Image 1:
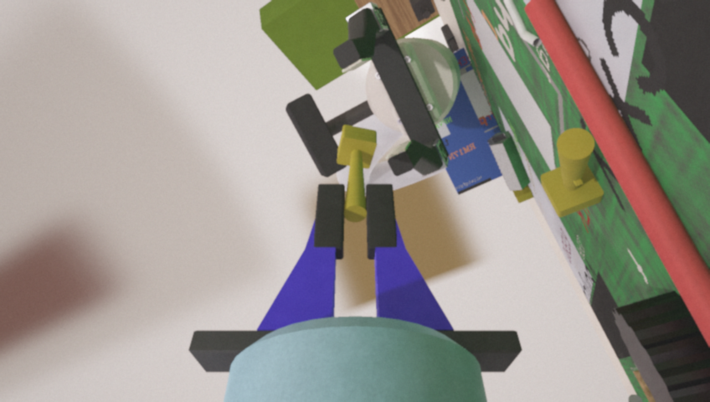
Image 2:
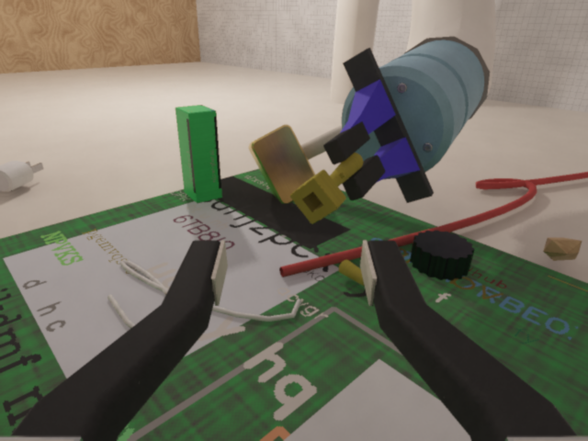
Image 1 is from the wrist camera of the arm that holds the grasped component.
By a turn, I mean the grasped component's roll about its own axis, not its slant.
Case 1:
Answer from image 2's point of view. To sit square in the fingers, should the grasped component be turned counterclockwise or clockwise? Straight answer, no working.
clockwise
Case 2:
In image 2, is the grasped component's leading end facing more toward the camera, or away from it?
toward
